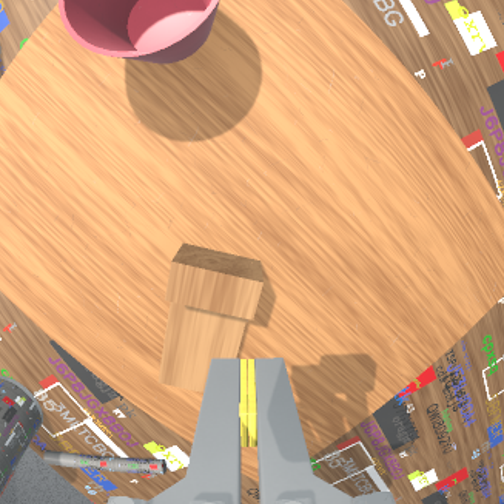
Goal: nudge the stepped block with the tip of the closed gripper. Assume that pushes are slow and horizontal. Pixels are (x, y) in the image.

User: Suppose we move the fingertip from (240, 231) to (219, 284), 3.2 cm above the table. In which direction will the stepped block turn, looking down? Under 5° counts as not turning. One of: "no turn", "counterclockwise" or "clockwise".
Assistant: no turn
